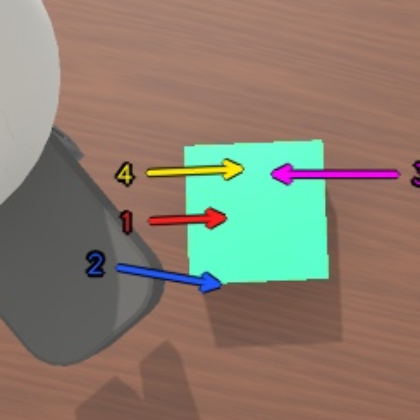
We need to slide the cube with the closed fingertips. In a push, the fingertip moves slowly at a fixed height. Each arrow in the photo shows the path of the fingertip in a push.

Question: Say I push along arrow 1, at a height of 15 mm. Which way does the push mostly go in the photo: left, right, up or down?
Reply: right

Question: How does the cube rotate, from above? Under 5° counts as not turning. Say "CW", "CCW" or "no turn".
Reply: no turn
